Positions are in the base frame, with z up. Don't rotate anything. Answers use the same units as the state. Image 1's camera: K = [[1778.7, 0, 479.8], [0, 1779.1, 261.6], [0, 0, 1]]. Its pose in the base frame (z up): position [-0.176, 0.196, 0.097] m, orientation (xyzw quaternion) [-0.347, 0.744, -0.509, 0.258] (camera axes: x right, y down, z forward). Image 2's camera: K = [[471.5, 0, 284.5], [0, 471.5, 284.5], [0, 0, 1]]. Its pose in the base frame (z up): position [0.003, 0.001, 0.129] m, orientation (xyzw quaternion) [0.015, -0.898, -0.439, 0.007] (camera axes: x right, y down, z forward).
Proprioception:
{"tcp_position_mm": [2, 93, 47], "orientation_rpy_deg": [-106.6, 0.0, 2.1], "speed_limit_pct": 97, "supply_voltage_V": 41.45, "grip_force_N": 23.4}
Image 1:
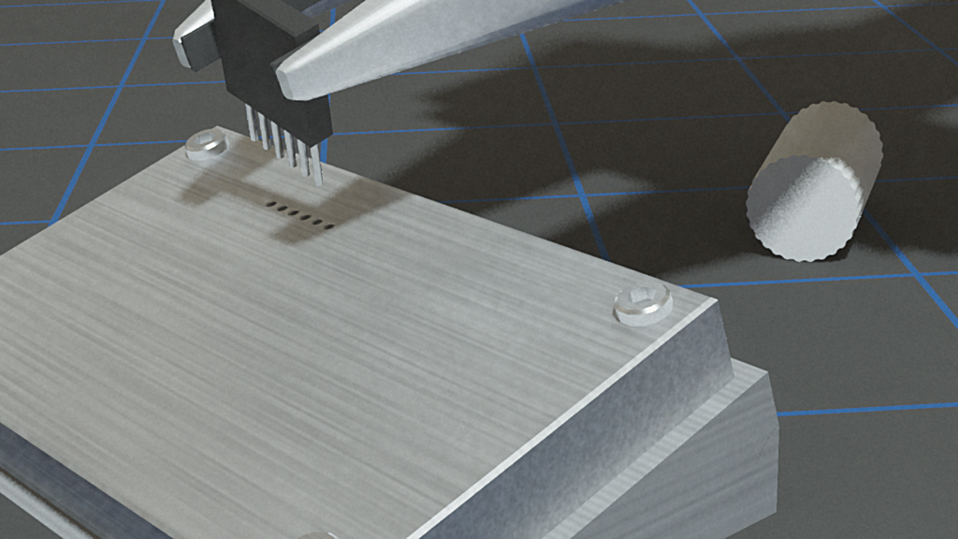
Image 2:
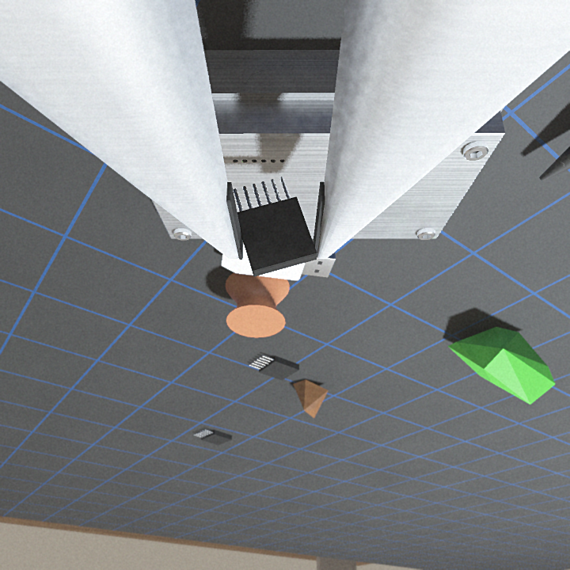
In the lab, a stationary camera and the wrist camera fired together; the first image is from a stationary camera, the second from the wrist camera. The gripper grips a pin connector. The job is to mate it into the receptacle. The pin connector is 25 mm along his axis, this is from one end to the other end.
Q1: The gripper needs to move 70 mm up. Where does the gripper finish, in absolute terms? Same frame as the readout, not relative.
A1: [2, 93, 117]
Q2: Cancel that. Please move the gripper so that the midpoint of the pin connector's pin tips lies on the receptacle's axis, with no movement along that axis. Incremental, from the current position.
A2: [0, 1, 0]
